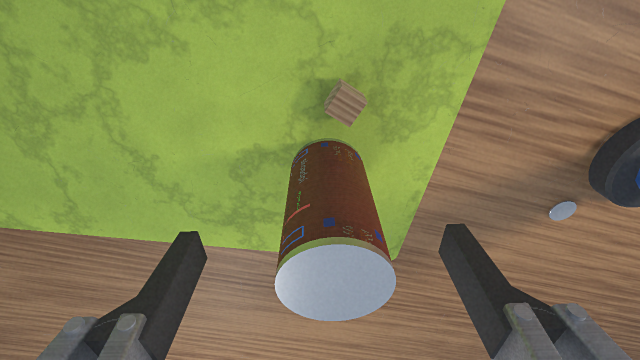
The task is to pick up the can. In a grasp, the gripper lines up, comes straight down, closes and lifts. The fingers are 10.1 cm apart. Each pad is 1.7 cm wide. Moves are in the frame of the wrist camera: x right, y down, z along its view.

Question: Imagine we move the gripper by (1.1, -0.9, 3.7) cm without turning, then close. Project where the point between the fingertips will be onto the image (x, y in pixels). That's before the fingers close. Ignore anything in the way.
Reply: (342, 211)

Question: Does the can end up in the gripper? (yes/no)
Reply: no

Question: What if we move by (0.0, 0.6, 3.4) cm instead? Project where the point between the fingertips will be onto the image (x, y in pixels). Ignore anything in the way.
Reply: (321, 239)

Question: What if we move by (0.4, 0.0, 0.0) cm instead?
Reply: (332, 242)

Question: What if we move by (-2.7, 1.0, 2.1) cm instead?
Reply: (266, 252)

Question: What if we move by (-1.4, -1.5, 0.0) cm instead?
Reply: (288, 206)

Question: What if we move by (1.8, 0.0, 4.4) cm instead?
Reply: (353, 225)

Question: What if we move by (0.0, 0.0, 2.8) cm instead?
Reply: (321, 230)

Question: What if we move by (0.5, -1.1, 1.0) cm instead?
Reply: (332, 213)

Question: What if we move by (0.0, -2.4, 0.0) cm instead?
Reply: (322, 184)
